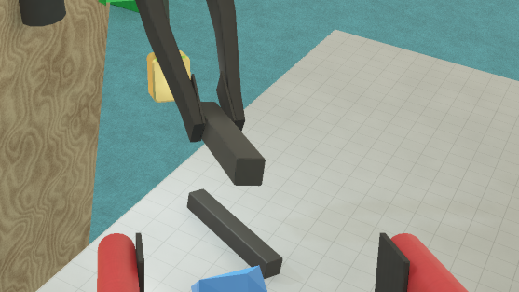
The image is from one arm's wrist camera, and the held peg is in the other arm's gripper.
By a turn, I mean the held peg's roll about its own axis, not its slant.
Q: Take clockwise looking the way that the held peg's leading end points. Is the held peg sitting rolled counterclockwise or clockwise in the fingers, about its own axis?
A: counterclockwise
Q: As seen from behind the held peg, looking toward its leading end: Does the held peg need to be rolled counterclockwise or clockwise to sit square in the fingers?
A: clockwise
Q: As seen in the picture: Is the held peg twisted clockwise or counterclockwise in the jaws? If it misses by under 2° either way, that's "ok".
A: clockwise
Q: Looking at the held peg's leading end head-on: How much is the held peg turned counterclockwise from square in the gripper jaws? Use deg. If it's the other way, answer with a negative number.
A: -7.6
